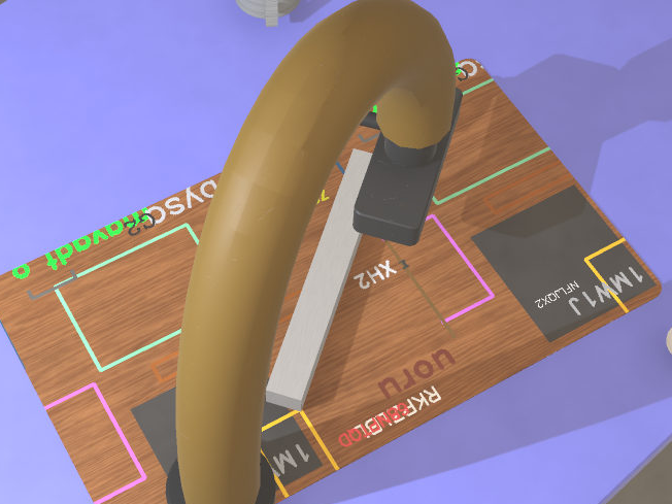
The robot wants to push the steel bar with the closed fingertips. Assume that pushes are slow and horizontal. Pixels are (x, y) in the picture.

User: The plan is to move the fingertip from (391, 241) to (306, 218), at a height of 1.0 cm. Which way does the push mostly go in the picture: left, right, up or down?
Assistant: left

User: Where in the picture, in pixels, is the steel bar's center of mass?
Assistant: (328, 273)

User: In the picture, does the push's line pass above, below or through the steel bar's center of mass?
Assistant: Above it

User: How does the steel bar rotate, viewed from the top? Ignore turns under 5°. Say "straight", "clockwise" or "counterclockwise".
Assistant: counterclockwise
